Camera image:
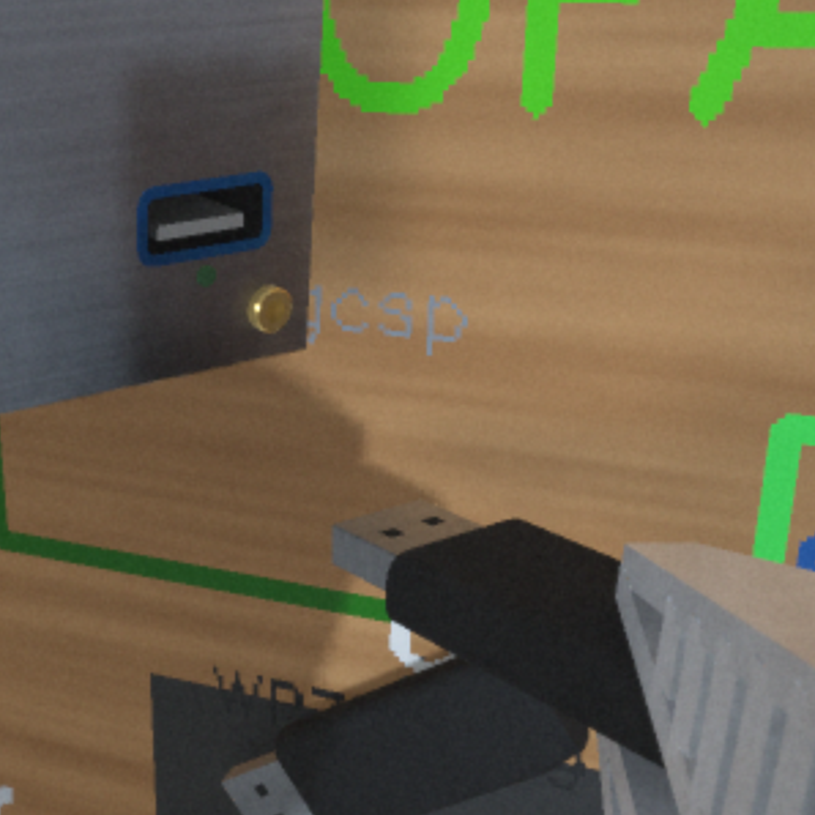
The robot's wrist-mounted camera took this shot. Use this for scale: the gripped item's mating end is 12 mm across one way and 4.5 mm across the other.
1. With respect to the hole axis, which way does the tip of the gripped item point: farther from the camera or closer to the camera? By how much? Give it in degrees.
farther, 2°

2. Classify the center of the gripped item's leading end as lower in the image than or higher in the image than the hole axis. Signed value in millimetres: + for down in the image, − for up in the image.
+20

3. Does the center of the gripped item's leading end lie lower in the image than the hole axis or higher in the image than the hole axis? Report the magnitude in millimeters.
lower, 20 mm

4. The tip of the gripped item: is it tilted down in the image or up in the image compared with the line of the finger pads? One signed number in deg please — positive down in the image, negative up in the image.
+5

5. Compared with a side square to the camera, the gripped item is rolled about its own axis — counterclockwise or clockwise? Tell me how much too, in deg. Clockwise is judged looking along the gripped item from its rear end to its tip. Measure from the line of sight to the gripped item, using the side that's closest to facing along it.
counterclockwise, 33°

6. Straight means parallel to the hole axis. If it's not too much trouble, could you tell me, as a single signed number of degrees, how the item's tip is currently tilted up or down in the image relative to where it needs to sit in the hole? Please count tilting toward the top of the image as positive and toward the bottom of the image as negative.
-4°

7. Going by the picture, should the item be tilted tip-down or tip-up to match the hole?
tip-up

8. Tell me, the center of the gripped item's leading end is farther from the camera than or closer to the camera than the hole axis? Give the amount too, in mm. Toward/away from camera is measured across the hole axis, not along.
farther, 32 mm

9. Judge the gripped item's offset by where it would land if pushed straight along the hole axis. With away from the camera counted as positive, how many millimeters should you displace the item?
-32 mm
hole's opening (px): (206, 218)
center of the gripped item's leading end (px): (376, 530)
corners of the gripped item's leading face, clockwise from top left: (330, 523), (421, 497), (420, 537), (330, 564)
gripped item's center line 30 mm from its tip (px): (593, 633)
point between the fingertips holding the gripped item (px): (646, 639)
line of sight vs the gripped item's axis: 44°
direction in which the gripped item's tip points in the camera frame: [-0.52, -0.30, 0.80]
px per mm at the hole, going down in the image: 10.9
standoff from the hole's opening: 8 mm
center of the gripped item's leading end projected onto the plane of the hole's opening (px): (331, 504)
